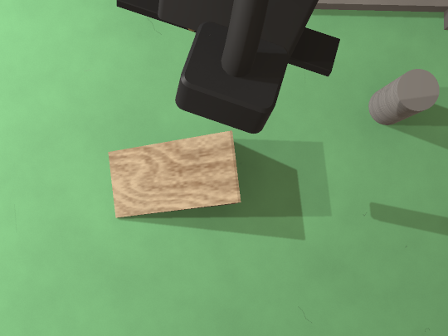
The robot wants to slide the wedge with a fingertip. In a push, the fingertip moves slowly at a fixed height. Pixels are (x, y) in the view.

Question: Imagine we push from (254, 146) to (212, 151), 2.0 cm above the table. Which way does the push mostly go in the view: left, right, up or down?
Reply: left

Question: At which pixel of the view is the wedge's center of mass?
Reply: (189, 174)

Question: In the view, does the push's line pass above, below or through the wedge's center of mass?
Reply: Above it

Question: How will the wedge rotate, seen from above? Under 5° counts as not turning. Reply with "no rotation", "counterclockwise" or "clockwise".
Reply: counterclockwise
